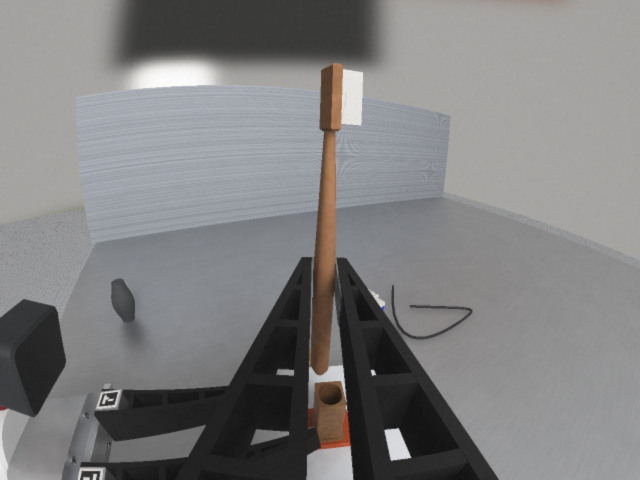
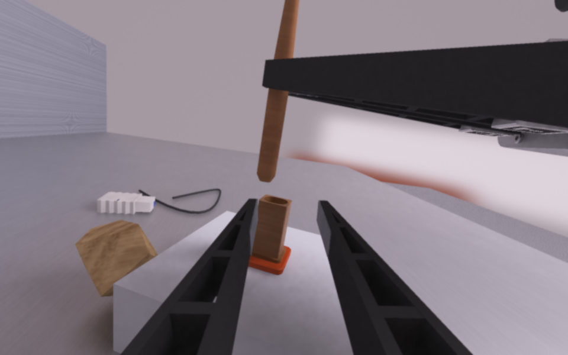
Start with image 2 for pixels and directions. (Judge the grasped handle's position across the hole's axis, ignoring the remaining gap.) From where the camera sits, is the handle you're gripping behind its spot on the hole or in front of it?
In front
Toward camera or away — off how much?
3.7 mm toward the camera.
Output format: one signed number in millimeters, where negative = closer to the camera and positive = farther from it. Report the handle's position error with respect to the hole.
-3.7
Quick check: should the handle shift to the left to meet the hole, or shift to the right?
It should shift to the right.
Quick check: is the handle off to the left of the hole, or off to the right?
It's off to the left.
